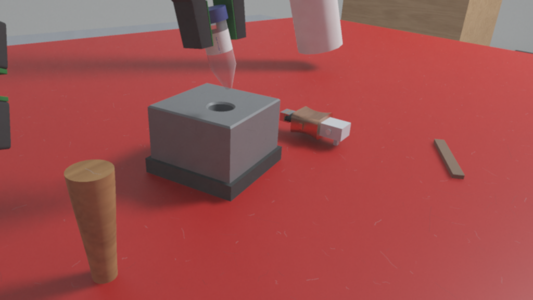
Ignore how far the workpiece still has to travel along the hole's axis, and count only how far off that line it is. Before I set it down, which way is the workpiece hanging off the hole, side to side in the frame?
Right

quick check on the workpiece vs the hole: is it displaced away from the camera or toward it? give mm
toward the camera, 13.2 mm

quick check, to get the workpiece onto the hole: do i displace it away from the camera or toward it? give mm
away from the camera, 13.2 mm

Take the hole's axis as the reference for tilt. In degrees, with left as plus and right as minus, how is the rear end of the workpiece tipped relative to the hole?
+14°

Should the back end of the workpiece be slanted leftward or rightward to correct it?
It should be slanted rightward.
